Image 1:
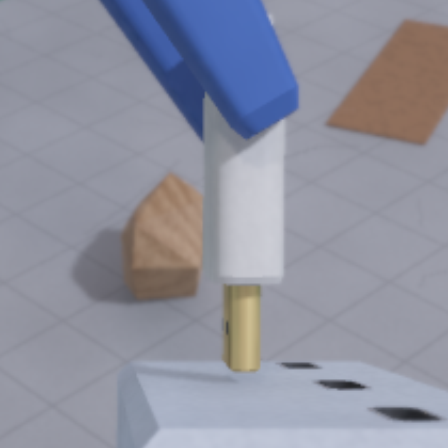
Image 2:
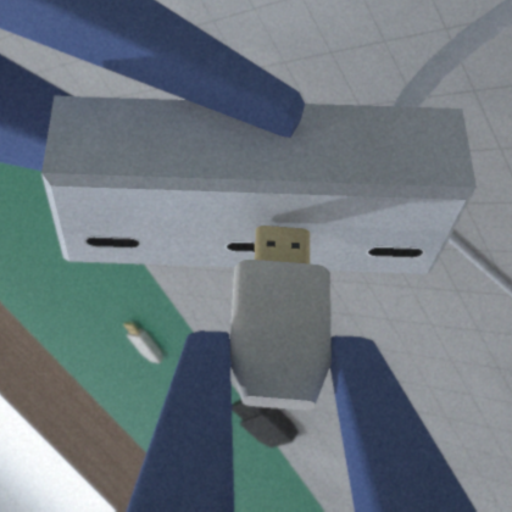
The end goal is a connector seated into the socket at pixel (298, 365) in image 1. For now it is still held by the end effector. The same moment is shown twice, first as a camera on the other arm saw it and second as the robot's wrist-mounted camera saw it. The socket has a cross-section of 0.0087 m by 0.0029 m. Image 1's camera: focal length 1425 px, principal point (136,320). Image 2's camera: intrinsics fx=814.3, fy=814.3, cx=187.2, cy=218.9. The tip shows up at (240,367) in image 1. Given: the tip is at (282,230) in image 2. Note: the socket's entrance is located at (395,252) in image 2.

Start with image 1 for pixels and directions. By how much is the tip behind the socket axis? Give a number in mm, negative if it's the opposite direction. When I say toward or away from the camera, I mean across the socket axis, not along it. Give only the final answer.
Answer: -19.7

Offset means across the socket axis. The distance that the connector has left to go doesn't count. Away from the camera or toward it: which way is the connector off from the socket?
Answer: toward

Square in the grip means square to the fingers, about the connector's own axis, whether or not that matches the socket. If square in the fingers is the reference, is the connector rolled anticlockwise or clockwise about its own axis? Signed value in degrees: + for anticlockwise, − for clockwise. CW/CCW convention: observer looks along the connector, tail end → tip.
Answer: 0

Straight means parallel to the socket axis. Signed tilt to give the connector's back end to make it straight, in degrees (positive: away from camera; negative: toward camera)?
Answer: +2°

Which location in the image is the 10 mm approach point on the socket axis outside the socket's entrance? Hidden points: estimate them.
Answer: (299,259)

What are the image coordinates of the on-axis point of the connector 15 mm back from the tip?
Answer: (241,180)

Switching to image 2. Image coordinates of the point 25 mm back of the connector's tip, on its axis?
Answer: (279,385)

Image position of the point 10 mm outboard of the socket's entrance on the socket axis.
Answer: (401,308)

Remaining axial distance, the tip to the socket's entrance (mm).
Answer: 1.2 mm

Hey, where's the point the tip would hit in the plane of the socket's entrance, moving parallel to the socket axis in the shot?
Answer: (282,223)

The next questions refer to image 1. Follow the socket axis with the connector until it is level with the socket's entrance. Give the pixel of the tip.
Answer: (240,381)
